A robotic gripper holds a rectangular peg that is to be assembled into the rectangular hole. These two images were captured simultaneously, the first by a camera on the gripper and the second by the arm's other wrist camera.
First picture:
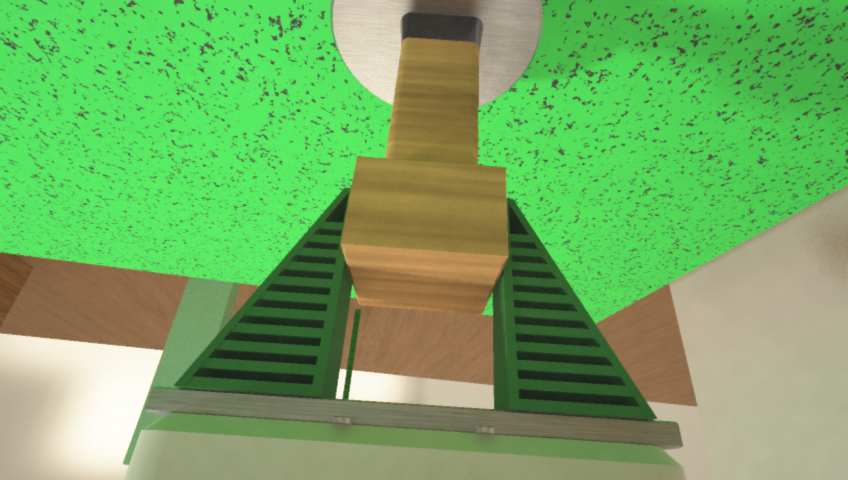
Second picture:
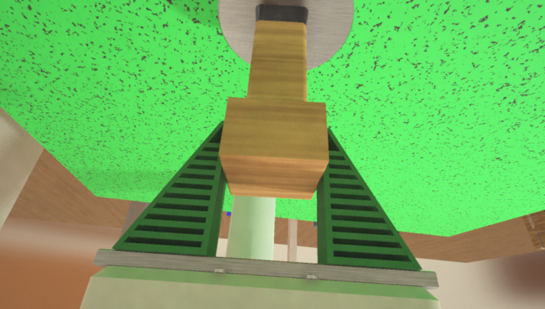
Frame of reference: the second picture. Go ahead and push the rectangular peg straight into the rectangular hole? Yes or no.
Yes. It's lined up and straight, so push it straight in.
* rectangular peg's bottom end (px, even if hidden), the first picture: [439, 61]
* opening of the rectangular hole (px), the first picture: [440, 42]
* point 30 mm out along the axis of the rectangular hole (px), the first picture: [437, 89]
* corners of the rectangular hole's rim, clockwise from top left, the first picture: [401, 12], [483, 18], [475, 68], [402, 63]
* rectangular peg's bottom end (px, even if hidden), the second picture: [280, 36]
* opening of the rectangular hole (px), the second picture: [281, 23]
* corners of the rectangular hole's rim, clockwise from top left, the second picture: [255, 4], [308, 7], [303, 40], [256, 37]
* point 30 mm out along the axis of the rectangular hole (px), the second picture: [279, 54]
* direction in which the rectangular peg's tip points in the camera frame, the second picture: [0.05, -0.87, 0.49]
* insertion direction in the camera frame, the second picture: [0.06, -0.87, 0.49]
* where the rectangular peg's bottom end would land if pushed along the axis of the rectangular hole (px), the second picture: [281, 23]
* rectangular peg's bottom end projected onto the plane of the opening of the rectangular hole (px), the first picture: [440, 42]
